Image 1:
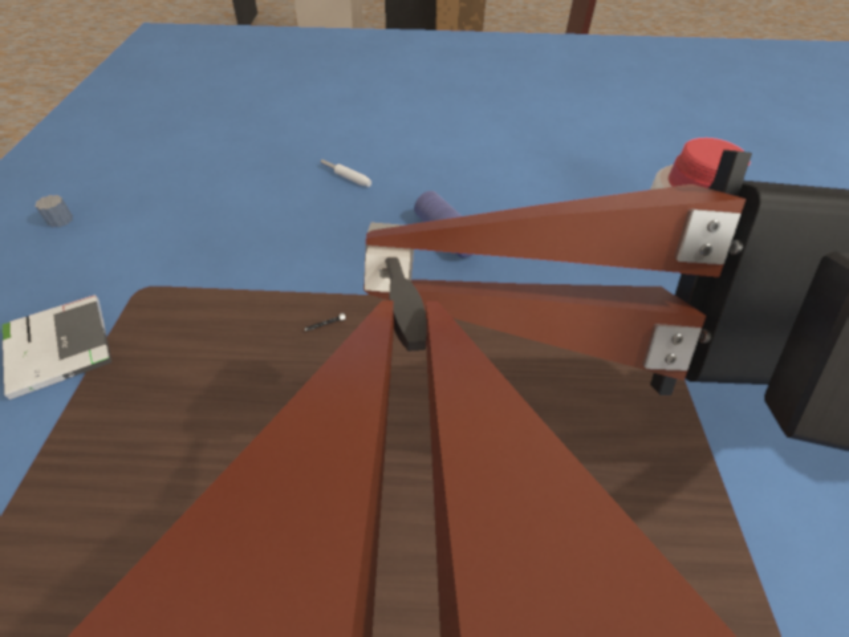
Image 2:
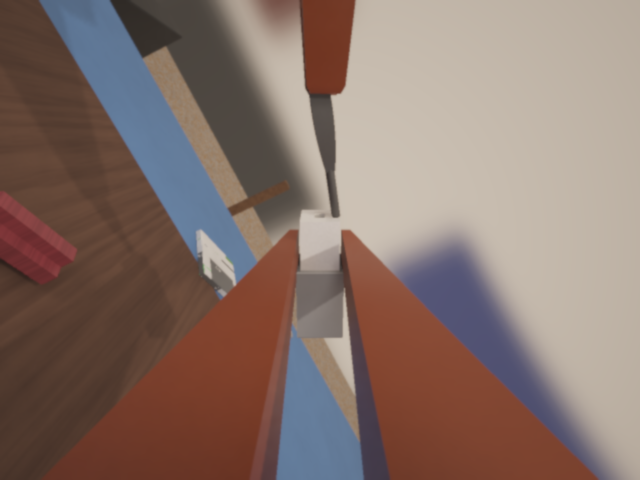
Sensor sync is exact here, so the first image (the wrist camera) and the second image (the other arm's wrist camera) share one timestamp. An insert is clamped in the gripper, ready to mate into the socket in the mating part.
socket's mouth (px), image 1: (386, 274)
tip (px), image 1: (392, 260)
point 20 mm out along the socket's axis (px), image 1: (383, 295)
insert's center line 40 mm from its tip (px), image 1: (411, 327)
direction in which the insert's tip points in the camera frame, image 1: [-0.18, -0.53, 0.83]
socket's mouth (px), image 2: (319, 215)
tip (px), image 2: (335, 215)
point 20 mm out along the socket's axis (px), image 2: (319, 151)
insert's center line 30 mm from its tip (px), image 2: (322, 118)
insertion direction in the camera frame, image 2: [0.00, 0.94, 0.33]
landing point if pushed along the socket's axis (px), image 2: (335, 216)
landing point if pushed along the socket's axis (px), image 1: (392, 259)
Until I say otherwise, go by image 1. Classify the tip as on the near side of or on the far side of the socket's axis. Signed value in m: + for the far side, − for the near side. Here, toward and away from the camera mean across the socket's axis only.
-0.005
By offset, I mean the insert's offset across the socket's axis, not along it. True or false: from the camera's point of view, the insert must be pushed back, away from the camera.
True
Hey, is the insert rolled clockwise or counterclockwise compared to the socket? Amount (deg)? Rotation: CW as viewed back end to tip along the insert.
counterclockwise, 4°
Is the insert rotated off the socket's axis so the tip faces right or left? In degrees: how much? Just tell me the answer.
left, 11°
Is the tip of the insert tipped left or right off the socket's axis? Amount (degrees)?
left, 11°
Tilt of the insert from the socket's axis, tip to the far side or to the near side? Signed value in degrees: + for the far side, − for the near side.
-8
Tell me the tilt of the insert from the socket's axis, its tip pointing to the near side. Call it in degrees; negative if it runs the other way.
8
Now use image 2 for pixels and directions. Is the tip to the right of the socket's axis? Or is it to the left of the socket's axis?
right
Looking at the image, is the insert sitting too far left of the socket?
No
